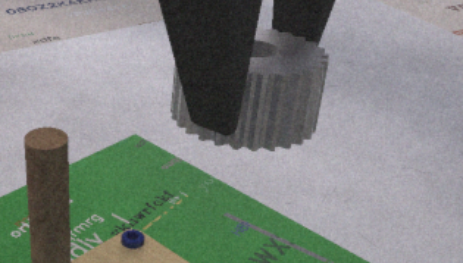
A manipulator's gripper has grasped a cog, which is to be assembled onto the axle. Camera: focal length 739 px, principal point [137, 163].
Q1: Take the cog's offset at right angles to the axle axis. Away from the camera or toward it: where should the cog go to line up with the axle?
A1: Toward it
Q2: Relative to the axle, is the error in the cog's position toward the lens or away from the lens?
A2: Away from the lens
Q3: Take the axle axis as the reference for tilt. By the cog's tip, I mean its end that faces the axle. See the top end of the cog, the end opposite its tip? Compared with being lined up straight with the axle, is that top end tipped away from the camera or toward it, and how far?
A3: Away from the camera, 4.6 degrees.
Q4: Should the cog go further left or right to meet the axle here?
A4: left
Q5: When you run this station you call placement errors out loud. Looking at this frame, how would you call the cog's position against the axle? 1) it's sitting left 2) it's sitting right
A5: 2
